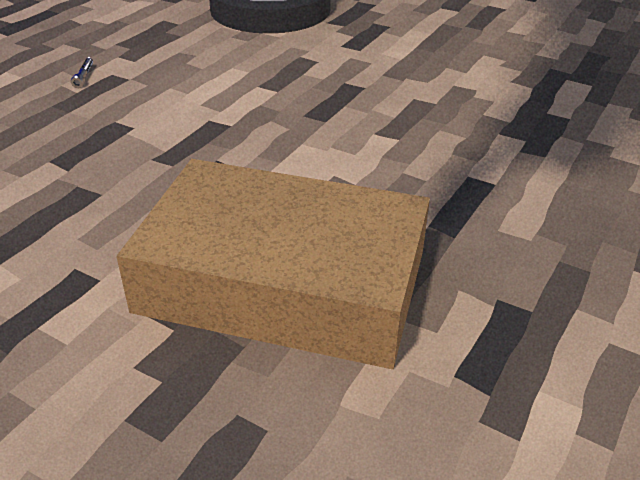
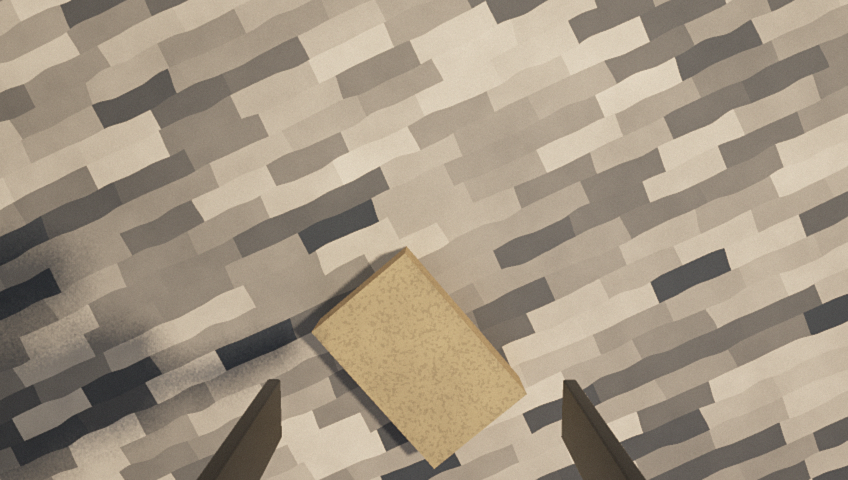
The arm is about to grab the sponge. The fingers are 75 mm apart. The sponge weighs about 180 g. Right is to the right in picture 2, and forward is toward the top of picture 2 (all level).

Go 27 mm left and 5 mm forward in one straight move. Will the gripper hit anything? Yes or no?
No
